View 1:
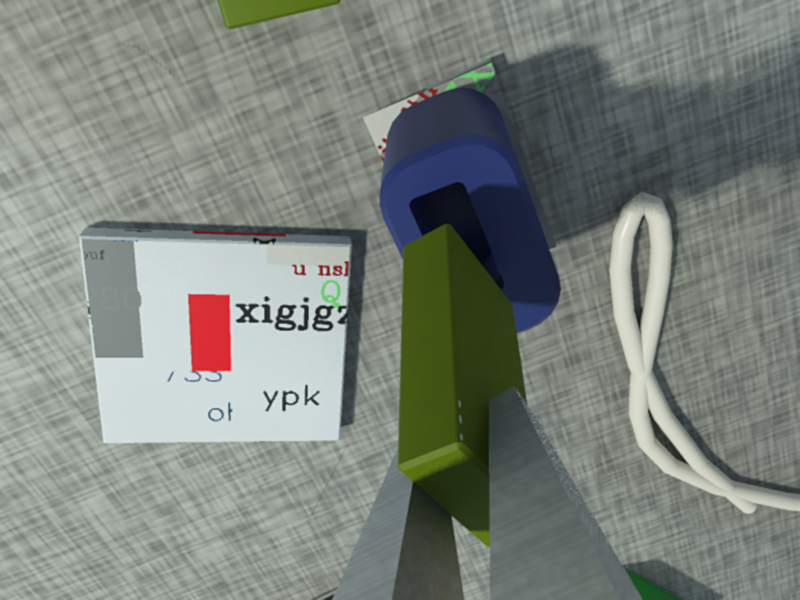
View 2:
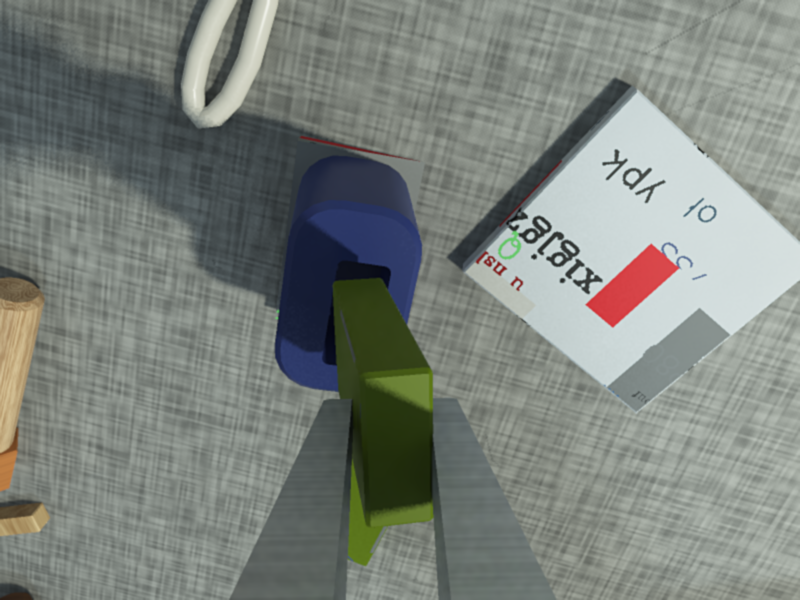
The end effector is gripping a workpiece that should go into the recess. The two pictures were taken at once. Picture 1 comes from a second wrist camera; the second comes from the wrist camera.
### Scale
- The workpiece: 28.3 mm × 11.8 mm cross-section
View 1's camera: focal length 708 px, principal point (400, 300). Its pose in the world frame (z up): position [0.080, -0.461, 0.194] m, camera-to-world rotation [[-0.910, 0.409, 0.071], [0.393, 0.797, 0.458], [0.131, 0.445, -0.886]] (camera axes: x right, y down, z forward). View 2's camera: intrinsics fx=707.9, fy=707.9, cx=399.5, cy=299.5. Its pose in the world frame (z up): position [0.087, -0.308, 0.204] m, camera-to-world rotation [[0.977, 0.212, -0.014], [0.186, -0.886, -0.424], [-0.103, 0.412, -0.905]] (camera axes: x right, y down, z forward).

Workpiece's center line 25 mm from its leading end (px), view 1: (465, 358)
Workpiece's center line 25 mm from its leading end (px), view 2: (373, 376)
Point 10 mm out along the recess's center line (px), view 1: (460, 266)
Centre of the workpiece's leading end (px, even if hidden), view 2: (359, 335)
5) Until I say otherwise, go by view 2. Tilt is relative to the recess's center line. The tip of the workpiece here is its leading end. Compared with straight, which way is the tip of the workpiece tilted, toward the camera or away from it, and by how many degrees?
Away from the camera, 9°
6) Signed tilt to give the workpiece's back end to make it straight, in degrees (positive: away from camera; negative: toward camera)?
+9°
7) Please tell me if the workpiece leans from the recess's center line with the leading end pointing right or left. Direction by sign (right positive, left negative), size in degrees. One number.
-6
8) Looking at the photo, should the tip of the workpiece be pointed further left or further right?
It should be pointed further right.
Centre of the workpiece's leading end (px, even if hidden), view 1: (459, 276)
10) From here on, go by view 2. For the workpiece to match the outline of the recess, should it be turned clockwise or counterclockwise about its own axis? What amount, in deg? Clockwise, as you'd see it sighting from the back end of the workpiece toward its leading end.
11° clockwise
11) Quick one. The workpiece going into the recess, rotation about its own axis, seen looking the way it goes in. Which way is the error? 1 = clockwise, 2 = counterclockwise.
2
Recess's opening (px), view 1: (458, 246)
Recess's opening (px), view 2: (355, 317)
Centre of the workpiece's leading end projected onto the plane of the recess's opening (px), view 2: (359, 312)
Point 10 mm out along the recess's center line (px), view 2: (356, 336)
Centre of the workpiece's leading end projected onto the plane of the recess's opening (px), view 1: (457, 251)
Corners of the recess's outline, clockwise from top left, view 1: (406, 201), (462, 179), (506, 288), (454, 306)
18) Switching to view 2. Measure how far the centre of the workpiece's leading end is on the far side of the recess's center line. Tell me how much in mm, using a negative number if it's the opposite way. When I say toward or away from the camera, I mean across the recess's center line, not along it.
-1.1
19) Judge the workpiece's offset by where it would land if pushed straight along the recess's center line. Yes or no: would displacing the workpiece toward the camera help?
No
